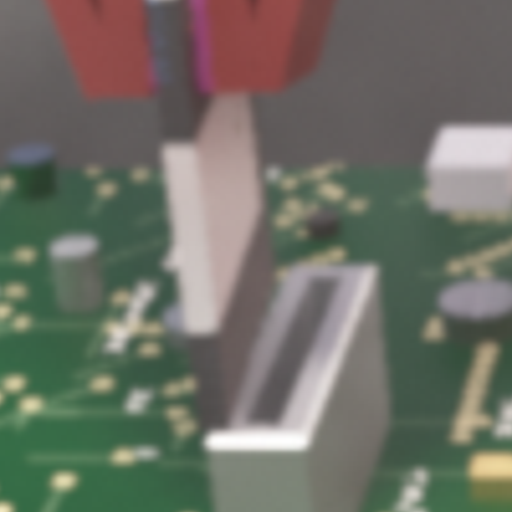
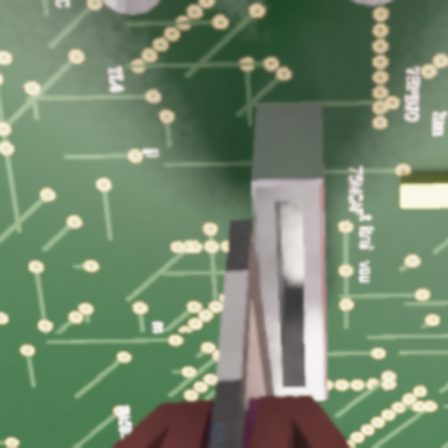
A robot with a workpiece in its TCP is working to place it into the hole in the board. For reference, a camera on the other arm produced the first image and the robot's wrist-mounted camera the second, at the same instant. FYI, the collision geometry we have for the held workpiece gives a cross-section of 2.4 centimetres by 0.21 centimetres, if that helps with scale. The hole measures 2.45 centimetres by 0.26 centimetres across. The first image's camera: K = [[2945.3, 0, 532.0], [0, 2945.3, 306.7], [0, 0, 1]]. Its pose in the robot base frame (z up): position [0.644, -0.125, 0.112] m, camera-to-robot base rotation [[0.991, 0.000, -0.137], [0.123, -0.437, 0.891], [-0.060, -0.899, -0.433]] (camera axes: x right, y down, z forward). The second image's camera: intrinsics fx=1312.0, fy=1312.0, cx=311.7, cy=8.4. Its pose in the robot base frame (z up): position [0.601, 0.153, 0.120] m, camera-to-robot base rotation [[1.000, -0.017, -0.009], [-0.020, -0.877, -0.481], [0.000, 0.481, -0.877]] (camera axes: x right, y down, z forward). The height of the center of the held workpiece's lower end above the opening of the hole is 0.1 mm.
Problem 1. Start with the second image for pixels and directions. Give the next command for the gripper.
Turn the workpiece 4 degrees clockwise, as seen from its tail end. Move the workpiece 3.7 mm right and 1.9 mm closer to the camera. Then push it straight in.
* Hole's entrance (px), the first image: x=296, y=346
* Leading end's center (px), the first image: x=239, y=355
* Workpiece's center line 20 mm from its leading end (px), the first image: x=210, y=99
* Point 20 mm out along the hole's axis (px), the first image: x=269, y=92
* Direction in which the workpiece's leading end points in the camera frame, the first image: [0.06, 0.90, 0.43]
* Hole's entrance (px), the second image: x=291, y=298
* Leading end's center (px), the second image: x=253, y=312
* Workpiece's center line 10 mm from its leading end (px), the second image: x=249, y=384
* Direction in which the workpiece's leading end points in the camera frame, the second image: [0.00, -0.48, 0.88]
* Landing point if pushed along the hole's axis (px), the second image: x=253, y=311
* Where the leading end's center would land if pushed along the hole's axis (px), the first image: x=239, y=357
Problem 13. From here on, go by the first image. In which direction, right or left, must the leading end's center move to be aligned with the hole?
Right
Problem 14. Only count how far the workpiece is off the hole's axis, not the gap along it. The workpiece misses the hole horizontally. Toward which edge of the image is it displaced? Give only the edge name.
left
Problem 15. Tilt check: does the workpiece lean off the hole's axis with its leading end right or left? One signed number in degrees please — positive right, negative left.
0
